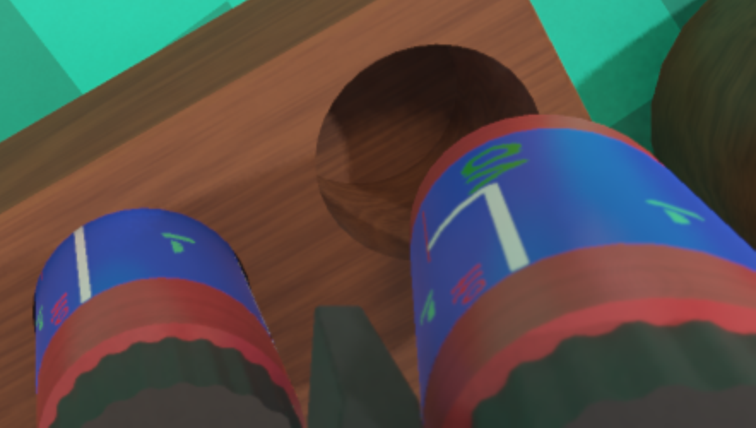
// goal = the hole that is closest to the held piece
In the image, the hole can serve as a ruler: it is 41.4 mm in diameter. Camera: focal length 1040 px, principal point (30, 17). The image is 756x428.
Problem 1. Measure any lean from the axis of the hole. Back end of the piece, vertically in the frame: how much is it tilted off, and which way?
5°, up
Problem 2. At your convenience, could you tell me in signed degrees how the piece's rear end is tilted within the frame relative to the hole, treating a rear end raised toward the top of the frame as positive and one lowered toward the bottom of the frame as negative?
+5°
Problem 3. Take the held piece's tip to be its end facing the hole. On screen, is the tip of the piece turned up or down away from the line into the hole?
down
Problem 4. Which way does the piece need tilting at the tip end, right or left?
Left
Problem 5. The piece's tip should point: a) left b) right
a
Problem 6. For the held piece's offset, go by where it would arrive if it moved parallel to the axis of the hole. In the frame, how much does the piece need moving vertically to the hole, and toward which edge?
4 mm, toward the top edge
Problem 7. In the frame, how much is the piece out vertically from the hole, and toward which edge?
4 mm, toward the bottom edge
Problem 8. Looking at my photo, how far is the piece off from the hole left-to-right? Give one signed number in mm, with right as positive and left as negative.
+8 mm
